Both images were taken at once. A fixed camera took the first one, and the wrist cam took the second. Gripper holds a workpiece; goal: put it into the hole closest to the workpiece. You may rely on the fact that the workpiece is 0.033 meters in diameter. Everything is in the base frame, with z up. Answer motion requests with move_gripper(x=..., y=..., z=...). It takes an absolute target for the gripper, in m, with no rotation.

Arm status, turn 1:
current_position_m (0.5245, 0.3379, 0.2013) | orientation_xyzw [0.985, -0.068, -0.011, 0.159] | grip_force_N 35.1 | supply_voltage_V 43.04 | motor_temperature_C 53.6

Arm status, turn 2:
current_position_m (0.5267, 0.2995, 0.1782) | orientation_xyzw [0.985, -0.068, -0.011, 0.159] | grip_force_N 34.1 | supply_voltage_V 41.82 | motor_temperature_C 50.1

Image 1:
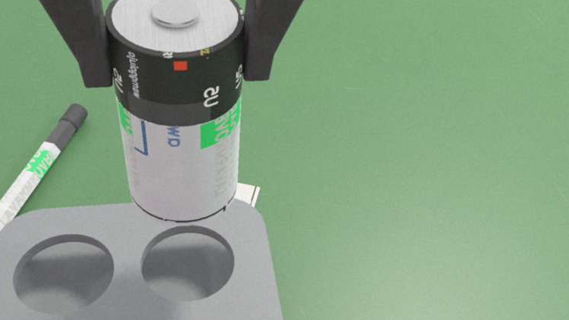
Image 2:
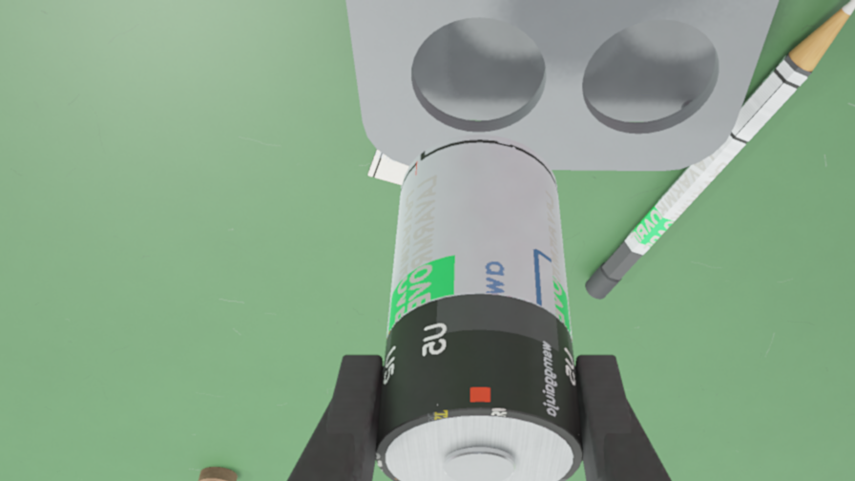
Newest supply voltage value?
41.82 V
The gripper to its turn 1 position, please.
move_gripper(x=0.5245, y=0.3379, z=0.2013)
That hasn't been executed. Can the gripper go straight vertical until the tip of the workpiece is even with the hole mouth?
move_gripper(x=0.5267, y=0.2995, z=0.1373)
